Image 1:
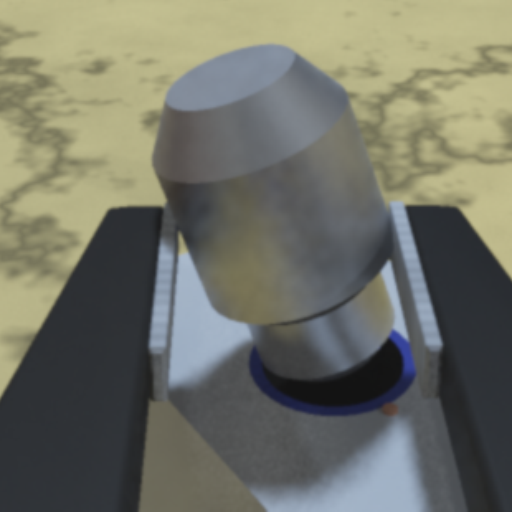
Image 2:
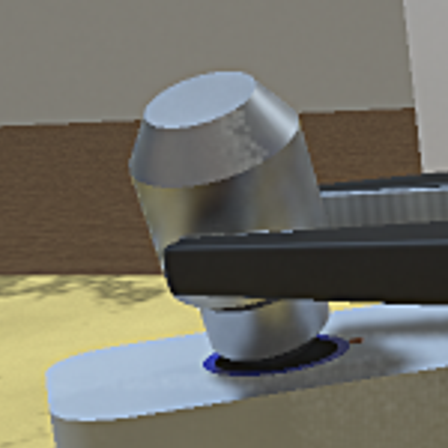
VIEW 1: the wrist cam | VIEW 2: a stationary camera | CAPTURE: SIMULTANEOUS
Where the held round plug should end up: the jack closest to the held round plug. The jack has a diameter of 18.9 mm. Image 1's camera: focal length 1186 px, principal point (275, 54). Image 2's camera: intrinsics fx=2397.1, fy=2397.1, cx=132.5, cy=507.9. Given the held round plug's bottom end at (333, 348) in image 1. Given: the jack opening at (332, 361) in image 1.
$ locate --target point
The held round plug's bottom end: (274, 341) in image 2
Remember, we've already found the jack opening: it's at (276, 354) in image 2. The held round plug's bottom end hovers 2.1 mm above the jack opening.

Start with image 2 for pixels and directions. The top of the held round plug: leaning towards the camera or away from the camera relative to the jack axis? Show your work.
If it were straight, the held round plug would be seen about 76° from end-on
It's seen about 61° from end-on
Its top leans 76 - 61 = 15° towards the camera, so its tip points away from the camera
Answer: towards
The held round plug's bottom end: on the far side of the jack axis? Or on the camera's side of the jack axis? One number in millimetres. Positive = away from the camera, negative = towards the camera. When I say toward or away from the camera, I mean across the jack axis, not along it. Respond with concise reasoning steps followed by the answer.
Image 2: tip at (274, 341), jack at (276, 354)
Image 1: tip at (333, 348), jack at (332, 361)
Let g be the gap along the axis, d the offset away from image 2's camera, and s the offset to the right in image 2
s ≈ 0.0 mm
In image 2 it looks 2.1 mm out along the axis: 0.97 g + 0.25 d = 2.1
In image 1 it looks 0.1 mm across the axis (right is positive): 0.86 d + 0.51 s = 0.1
Solving: g = 2.1 mm, d = 0.1 mm
Answer: +0.1
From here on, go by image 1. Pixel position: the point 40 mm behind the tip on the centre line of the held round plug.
(232, 83)
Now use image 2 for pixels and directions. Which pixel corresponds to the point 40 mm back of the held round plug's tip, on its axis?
(201, 105)
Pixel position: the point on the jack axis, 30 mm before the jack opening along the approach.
(250, 158)
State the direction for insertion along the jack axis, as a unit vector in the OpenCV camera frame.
[0.15, 0.94, 0.30]
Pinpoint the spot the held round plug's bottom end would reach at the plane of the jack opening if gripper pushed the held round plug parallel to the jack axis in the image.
(276, 354)
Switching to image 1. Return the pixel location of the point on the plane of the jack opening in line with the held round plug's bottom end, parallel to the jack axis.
(333, 361)
